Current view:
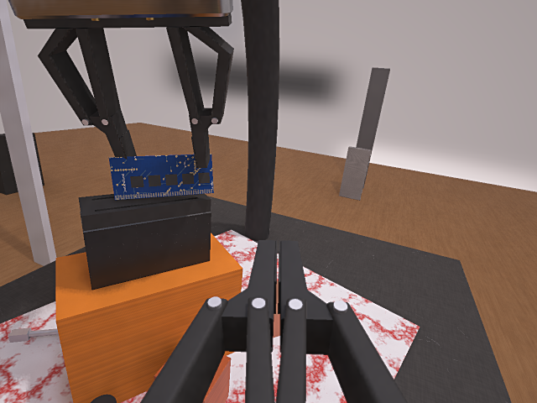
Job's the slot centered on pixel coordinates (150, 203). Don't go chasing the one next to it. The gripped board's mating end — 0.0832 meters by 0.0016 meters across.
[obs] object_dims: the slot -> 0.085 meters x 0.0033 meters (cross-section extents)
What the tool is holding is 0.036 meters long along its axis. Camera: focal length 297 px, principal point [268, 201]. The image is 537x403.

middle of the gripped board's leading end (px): [166, 196]
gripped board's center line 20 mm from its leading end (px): [164, 173]
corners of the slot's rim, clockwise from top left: [95, 209], [196, 197], [198, 198], [95, 211]
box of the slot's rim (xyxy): [95, 197, 198, 211]
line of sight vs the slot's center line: 68°
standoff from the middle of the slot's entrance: 5.3 mm
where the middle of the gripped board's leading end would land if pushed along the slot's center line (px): [166, 201]
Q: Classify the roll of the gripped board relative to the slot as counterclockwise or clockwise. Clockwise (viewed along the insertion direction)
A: clockwise
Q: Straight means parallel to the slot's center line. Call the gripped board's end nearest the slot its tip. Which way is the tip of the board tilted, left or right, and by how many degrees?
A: Right, 3 degrees
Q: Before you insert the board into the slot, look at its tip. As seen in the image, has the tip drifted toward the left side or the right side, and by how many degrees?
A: The right side, 3 degrees
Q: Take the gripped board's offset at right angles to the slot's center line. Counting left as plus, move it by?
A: 13.2 mm
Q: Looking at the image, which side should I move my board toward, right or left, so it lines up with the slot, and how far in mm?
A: Left, 13.2 mm
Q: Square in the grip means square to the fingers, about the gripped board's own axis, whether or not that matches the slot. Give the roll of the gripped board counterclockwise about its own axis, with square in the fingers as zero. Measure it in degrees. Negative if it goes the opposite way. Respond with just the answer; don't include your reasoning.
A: 17
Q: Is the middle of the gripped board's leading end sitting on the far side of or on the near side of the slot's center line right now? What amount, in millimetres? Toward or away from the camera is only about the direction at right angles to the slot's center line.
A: Can't tell exactly from this view: probably between 2.0 mm to the near side and 8.0 mm to the far side. A closer look or another angle would help.
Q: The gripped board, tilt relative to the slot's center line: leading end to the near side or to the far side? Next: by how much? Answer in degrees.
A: near side, 9°
